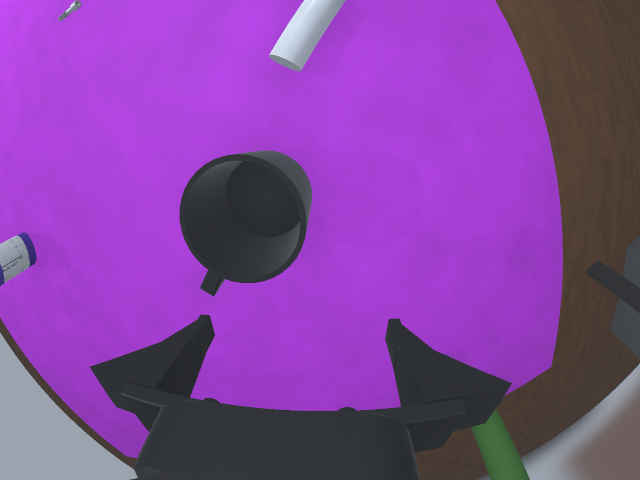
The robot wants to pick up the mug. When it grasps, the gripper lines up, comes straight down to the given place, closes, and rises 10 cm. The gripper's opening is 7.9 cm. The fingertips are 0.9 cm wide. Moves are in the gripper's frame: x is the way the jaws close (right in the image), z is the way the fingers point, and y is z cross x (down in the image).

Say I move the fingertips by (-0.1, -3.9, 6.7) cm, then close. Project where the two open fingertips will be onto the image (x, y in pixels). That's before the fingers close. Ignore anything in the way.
(240, 207) and (367, 207)

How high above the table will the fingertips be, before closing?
5.6 cm

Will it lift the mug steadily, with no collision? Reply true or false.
true

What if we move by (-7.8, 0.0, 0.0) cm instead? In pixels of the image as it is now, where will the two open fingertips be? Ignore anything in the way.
(97, 308) and (214, 325)

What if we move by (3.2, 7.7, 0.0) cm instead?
(292, 420) and (417, 415)
